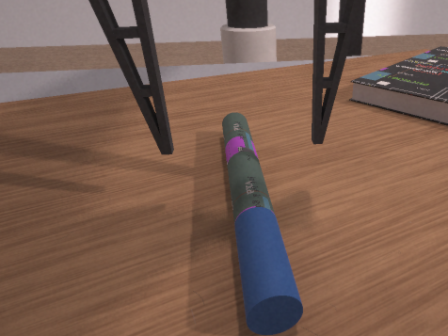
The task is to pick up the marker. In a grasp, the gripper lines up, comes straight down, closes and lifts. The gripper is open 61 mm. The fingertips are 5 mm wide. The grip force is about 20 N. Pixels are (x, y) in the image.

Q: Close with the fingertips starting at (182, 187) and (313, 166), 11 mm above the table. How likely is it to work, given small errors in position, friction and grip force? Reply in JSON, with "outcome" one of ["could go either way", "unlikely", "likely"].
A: {"outcome": "could go either way"}
